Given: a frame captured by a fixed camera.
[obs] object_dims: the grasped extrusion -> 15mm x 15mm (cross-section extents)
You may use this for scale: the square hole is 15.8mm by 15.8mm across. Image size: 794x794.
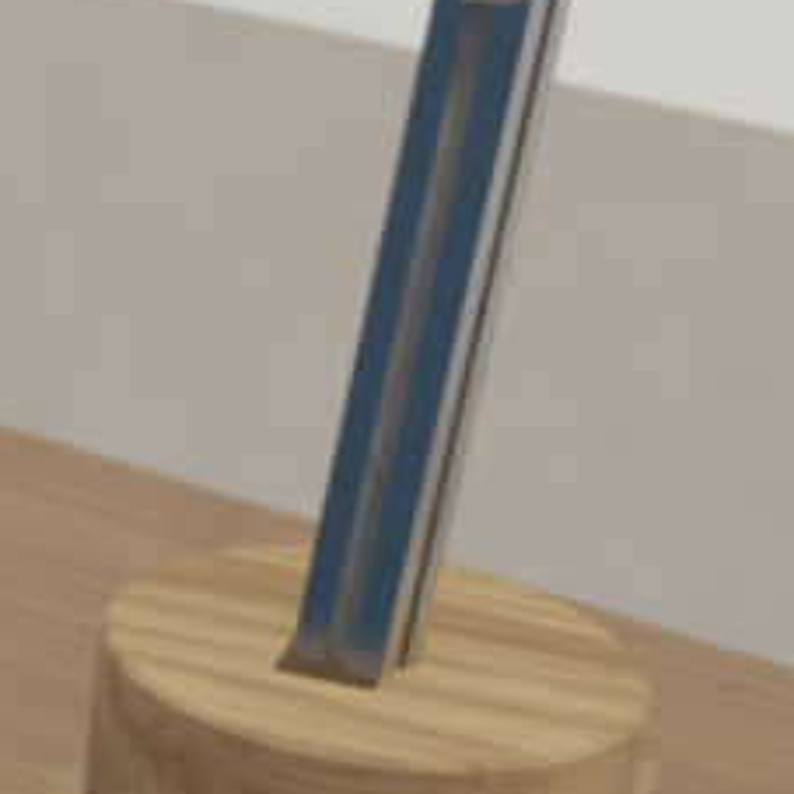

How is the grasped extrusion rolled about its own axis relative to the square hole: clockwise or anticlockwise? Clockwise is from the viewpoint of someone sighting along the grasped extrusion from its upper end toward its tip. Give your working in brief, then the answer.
Across its tip, its midline runs from [311, 644] to [399, 672]
Matched to the square hole, that would run from [307, 646] to [402, 670]
So it's rolled about 14° clockwise
Answer: Clockwise
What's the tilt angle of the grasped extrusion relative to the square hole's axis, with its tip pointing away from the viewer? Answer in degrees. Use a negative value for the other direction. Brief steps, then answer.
If it were straight, the grasped extrusion would be seen about 67° from end-on
It's seen about 76° from end-on
Its upper end leans 76 - 67 = 9° away from the viewer, so its tip points toward the viewer
Answer: -9
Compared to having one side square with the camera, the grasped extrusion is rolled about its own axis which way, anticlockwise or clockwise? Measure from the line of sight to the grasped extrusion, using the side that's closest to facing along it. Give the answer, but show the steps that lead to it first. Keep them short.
Across its tip, its midline runs from [311, 644] to [399, 672]
Square to the camera, that would run from [307, 648] to [403, 668]
So it's rolled about 22° clockwise
Answer: Clockwise
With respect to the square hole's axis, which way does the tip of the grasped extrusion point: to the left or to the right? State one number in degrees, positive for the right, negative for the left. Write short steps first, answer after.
Tip at [355, 658]
50 mm back along its center line: [425, 341]
If it were straight, that would be at [403, 348]
The difference has a component of 21.1 px to the right
At about 6.83 px/mm, that's 21.1 / 6.83 = 3.1 mm
Its upper end leans asin(3.1 / 50) = 4° that way, so its tip points to the left
Answer: -4
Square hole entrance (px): [333, 662]
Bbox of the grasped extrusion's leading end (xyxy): [290, 637, 418, 680]
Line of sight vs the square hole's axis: 67°
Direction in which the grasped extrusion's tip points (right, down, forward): [-0.16, 0.94, 0.30]
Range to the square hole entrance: 50.0 cm
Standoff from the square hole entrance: 1.3 mm
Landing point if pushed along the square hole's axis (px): [353, 666]
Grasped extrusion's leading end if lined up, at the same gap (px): [334, 654]
